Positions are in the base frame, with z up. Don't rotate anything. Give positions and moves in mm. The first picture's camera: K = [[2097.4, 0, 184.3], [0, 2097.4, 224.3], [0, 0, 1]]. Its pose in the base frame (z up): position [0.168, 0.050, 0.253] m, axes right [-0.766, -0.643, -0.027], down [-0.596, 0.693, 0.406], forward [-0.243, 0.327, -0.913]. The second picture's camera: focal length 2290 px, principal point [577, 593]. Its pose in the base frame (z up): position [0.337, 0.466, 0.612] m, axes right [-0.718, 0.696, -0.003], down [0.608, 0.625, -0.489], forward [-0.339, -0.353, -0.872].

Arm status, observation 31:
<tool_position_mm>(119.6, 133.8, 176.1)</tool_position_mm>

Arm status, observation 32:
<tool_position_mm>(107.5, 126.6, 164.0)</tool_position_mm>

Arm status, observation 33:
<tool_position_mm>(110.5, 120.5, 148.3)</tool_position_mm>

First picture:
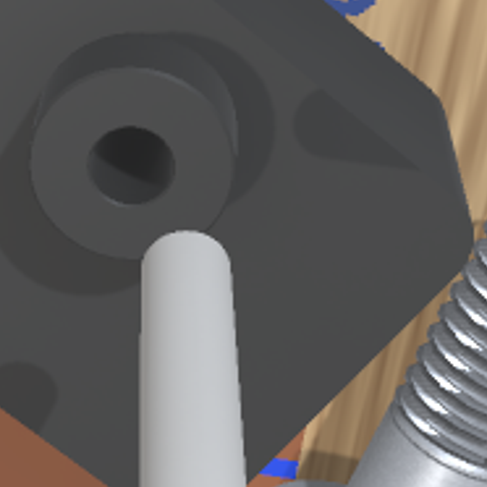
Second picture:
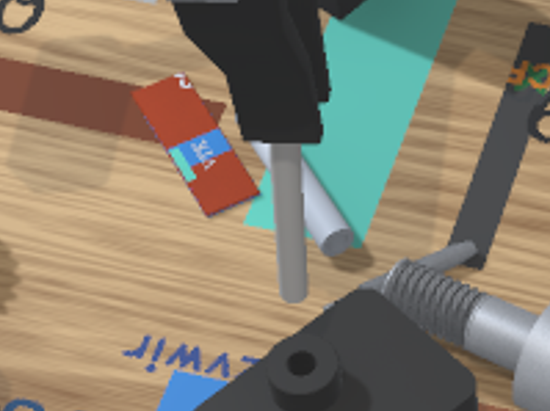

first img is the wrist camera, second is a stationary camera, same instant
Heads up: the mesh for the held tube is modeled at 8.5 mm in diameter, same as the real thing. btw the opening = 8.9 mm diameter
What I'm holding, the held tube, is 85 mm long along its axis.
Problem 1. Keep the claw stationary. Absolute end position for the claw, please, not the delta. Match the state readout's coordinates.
(110.5, 120.5, 148.3)
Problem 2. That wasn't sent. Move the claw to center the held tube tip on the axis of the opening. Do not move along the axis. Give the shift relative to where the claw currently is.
(4.7, 4.6, 0.0)
